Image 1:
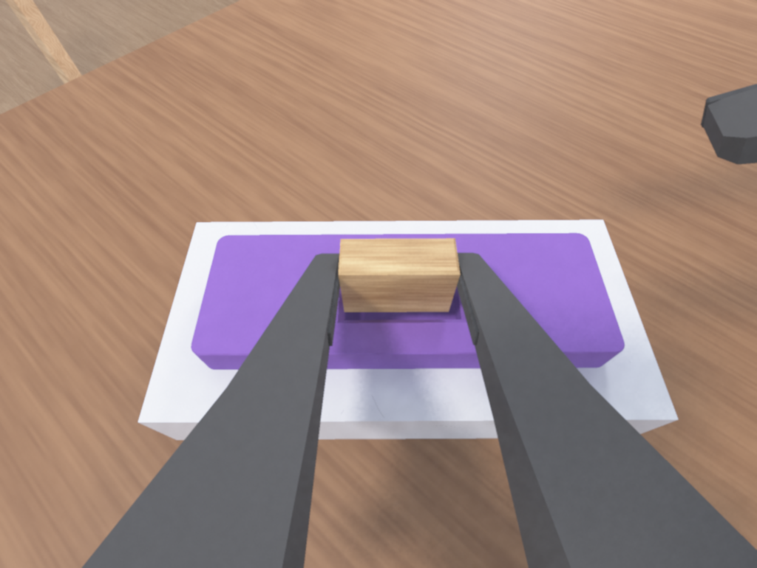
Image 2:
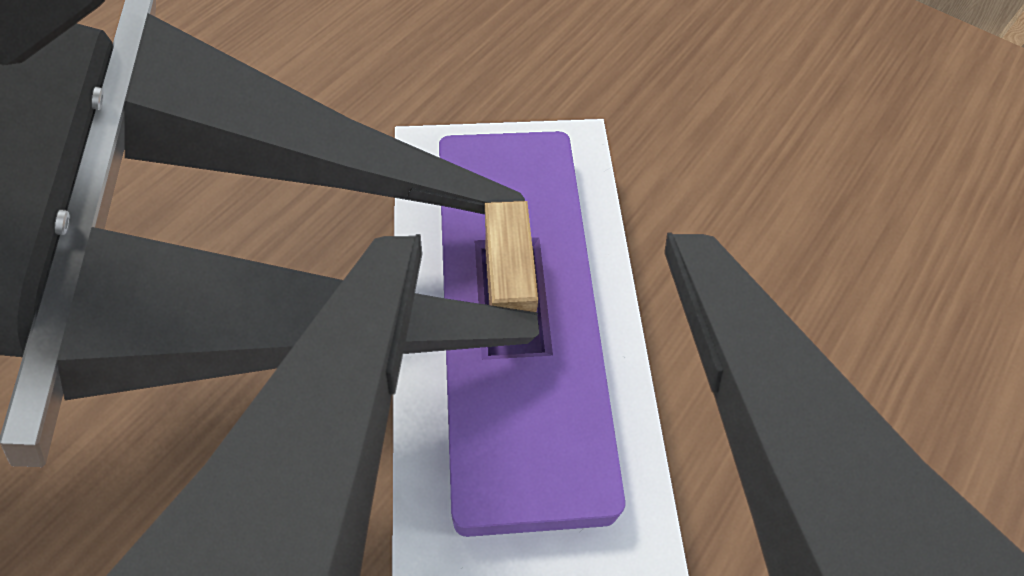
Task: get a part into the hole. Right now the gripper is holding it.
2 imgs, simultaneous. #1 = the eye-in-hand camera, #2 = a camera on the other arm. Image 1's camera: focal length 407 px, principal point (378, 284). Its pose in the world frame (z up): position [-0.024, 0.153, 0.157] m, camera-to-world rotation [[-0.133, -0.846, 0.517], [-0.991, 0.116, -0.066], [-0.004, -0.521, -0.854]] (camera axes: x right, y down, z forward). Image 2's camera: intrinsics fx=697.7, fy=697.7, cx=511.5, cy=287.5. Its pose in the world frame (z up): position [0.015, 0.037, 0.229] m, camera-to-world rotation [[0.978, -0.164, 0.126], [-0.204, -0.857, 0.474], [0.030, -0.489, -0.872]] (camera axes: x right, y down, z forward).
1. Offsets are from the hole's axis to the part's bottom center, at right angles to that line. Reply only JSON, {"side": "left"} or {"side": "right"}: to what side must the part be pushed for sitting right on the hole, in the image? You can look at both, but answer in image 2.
{"side": "right"}
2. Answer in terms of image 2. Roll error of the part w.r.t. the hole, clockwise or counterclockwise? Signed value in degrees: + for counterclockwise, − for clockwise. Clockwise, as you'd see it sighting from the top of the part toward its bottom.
0
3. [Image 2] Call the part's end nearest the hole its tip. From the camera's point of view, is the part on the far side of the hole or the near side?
The far side
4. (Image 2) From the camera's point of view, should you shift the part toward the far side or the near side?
The near side
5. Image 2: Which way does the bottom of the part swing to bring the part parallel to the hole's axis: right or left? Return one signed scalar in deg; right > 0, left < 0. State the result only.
0
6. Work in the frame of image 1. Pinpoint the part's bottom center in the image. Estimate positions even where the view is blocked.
(395, 296)
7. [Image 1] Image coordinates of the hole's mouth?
(402, 293)
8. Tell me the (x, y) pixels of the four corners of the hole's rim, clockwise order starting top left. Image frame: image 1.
(346, 272), (457, 271), (462, 316), (344, 317)
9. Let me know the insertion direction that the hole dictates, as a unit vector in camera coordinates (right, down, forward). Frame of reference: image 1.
[0.00, 0.52, 0.85]
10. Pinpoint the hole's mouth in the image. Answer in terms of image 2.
(512, 295)
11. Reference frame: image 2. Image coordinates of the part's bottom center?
(508, 289)
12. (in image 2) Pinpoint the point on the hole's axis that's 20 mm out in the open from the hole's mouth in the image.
(514, 261)
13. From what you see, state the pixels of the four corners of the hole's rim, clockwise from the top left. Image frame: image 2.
(481, 245), (533, 242), (545, 349), (488, 353)
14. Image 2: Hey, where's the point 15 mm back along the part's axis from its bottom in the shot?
(509, 263)
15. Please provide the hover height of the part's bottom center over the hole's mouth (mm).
0
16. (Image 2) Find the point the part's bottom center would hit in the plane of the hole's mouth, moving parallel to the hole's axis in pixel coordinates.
(508, 289)
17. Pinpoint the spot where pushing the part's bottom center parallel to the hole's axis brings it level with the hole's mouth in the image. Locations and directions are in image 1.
(395, 296)
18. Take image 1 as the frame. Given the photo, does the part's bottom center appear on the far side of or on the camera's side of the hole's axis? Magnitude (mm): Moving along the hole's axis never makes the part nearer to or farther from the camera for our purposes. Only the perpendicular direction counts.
1 mm to the camera's side
